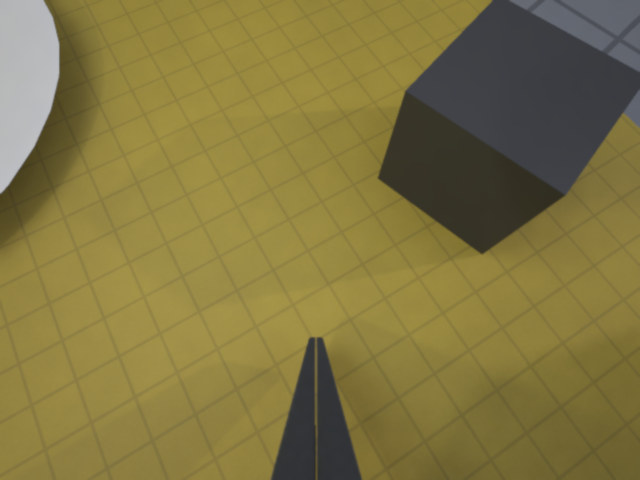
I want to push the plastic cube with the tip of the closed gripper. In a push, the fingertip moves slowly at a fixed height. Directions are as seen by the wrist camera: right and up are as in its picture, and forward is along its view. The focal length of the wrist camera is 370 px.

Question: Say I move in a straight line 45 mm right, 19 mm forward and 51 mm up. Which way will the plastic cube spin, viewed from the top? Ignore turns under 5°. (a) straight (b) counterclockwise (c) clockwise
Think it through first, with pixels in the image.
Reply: The push goes from (315, 349) to (442, 190).
In the image, it goes mostly up.
The center of mass is at (489, 136). Projected to the push's height, it's at (472, 159).
The push's line passes through the center of mass.
Pushing up, through the center of mass, slides it with almost no turn.
Answer: a

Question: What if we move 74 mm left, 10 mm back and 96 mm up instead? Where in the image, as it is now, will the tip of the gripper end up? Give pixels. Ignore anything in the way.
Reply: (50, 16)

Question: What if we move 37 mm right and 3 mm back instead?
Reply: (441, 353)
